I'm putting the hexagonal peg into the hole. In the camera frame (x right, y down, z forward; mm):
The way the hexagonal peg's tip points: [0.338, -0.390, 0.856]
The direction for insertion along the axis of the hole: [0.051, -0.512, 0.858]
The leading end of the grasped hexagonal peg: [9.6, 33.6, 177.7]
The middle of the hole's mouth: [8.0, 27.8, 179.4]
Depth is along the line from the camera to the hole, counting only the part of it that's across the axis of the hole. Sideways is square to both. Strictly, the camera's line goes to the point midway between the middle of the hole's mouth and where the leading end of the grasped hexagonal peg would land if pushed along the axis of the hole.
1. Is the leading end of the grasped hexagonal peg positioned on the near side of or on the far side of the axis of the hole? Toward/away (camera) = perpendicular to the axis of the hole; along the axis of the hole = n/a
far side
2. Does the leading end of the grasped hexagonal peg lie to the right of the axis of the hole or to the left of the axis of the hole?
right
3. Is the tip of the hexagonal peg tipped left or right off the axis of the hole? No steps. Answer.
right
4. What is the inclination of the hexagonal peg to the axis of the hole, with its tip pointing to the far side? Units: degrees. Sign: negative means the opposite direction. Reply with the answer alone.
+6.5
